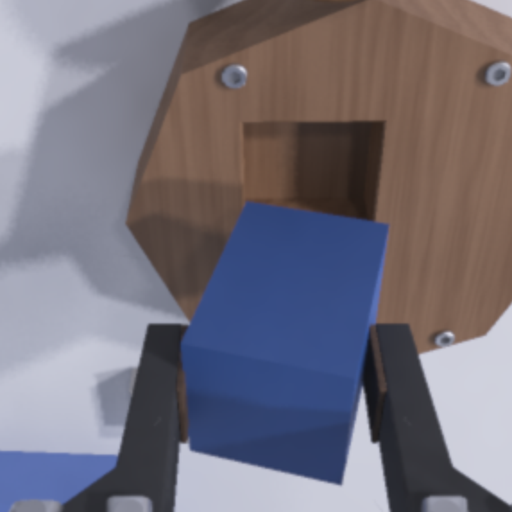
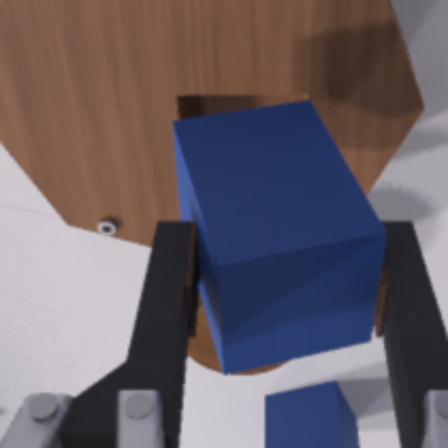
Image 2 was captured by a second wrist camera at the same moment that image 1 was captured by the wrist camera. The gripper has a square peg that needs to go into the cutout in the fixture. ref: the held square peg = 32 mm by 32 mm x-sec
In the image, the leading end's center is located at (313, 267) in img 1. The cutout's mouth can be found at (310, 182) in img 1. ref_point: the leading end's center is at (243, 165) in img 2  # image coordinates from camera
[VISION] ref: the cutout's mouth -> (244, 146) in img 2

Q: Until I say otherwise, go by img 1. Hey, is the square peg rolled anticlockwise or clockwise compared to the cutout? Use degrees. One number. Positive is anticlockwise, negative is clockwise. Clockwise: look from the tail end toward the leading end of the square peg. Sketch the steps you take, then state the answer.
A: Across its leading end, its midline runs from (246, 256) to (381, 279)
Matched to the cutout, that would run from (246, 256) to (381, 278)
So it's rolled about 1° clockwise
So: -1
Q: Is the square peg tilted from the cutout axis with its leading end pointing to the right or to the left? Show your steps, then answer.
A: Leading end at (313, 267)
30 mm back along its center line: (283, 360)
If it were straight, that would be at (322, 362)
The difference has a component of 38.7 px to the left
At about 4.9 px/mm, that's 38.7 / 4.9 = 7.9 mm
Its tail end leans asin(7.9 / 30) = 15° that way, so its leading end points to the right
So: Right
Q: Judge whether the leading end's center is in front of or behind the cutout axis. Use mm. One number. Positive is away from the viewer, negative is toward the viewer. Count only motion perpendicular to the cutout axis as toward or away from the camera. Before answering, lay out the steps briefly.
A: Img 1: leading end at (313, 267), cutout at (310, 182)
Img 2: leading end at (243, 165), cutout at (244, 146)
Let g be the gap along the axis, d the offset away from img 1's camera, and s the offset to the right in img 1
s ≈ -1.5 mm
In img 1 it looks 19.7 mm out along the axis: 0.56 g + 0.83 d + 0.01 s = 19.7
In img 2 it looks 4.4 mm out along the axis: 0.63 g - 0.77 d + 0.12 s = 4.4
Solving: g = 19.9 mm, d = 10.3 mm
So: 10.3
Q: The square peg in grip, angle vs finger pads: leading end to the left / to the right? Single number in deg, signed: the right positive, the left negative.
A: 15
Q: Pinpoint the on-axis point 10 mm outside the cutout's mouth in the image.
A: (313, 206)
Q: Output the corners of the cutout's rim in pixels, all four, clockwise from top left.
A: (242, 123), (384, 122), (371, 235), (244, 236)
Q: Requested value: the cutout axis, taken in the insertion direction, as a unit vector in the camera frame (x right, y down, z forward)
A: [0.00, -0.62, 0.78]
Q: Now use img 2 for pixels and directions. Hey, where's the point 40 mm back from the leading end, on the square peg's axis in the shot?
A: (293, 287)
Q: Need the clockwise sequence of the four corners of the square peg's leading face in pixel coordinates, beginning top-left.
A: (172, 121), (309, 99), (304, 203), (181, 226)
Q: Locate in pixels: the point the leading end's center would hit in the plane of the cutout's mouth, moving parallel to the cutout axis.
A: (244, 115)
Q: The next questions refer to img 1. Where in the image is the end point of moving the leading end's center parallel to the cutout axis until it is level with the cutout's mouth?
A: (307, 216)
